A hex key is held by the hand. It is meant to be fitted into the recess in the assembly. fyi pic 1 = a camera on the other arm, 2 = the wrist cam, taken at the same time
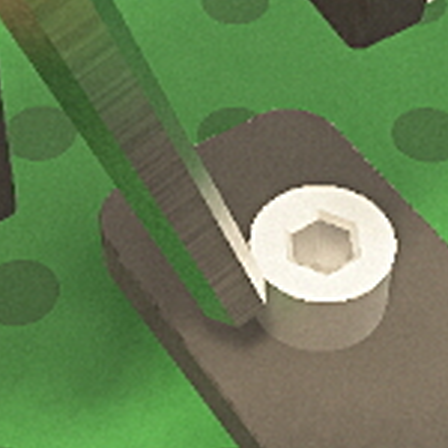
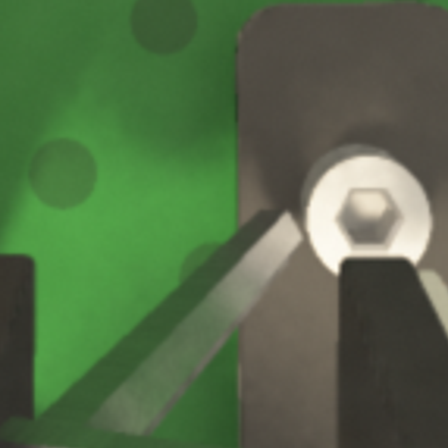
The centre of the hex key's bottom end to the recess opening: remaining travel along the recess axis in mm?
1.1 mm
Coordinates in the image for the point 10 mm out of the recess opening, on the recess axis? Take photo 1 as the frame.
(328, 180)
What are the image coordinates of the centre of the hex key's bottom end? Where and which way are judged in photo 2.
(274, 234)
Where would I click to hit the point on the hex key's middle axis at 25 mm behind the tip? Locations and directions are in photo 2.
(219, 295)
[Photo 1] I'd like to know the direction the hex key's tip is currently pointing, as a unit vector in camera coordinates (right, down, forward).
[0.24, 0.41, 0.88]
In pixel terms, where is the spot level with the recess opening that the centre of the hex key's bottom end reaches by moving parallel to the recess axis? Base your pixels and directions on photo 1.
(236, 303)
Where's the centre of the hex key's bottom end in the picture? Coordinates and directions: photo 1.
(236, 297)
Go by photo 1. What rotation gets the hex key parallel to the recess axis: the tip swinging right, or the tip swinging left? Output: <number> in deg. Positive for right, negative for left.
-13.3
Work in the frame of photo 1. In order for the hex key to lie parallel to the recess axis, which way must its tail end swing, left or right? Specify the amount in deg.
13.3° right
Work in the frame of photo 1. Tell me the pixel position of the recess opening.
(322, 241)
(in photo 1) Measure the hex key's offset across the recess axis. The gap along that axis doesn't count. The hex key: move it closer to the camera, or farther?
Farther
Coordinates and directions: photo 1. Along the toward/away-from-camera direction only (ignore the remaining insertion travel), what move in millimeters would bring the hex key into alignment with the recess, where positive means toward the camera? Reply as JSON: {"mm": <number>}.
{"mm": -8.4}
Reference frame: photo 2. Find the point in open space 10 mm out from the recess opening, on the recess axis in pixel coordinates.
(382, 239)
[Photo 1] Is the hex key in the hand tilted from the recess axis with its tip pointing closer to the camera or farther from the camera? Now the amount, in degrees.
11.7° farther
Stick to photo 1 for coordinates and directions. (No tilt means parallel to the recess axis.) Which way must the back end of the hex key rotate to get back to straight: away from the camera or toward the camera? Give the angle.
Away from the camera, 11.7°
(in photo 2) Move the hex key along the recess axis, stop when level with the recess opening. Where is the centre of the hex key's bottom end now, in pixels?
(274, 232)
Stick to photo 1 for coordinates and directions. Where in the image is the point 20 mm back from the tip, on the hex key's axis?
(180, 207)
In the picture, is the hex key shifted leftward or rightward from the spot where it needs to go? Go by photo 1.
It's shifted leftward.
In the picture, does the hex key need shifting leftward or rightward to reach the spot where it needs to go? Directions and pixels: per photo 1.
It needs shifting rightward.
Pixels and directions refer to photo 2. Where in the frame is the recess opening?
(369, 219)
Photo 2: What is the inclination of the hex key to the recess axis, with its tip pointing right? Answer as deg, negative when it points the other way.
17.6
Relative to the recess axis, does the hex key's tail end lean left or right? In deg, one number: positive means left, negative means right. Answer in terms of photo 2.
17.6
